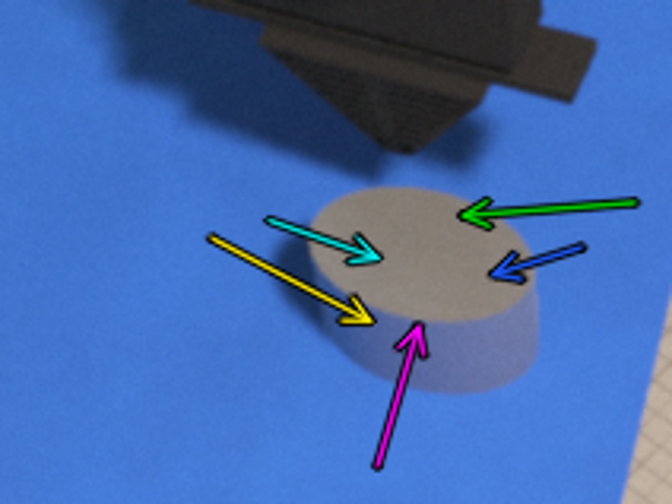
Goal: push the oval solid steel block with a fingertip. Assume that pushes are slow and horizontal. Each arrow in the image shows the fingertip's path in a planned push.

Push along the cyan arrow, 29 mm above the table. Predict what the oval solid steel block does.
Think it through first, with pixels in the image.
The push goes from (268, 220) to (377, 258).
In the image, it goes mostly right.
The center of mass is at (425, 290). Projected to the push's height, it's at (423, 274).
The push's line passes through the center of mass.
Pushing right, through the center of mass, slides it with almost no turn.
Answer: It slides along with almost no turn.
